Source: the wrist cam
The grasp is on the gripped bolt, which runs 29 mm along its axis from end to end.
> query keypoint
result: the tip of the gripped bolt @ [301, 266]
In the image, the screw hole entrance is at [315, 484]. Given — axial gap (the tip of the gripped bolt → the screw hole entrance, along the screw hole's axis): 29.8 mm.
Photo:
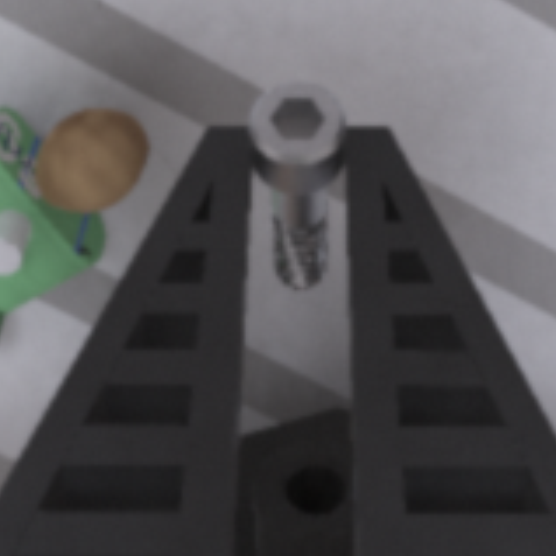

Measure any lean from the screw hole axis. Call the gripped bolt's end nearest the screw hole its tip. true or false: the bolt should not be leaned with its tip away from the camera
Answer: true

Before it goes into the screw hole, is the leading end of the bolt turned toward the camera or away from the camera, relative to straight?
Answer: away

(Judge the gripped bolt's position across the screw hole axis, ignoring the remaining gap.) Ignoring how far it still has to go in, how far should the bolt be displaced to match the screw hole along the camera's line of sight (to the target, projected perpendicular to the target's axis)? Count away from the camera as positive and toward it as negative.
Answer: -1.0 mm

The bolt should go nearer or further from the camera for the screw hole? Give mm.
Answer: Nearer, 1.0 mm.

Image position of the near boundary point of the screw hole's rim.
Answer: [316, 509]

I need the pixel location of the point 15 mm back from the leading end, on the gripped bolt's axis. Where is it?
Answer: [299, 194]

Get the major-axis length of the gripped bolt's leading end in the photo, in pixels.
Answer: 52

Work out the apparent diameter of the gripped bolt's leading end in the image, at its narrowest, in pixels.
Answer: 49

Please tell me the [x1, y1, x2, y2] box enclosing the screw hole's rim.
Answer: [285, 460, 346, 508]

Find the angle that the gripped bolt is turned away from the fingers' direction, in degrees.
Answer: 73.0

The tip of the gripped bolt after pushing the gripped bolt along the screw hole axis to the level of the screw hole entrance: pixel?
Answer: [307, 477]

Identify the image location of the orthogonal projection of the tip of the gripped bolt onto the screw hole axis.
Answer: [310, 271]
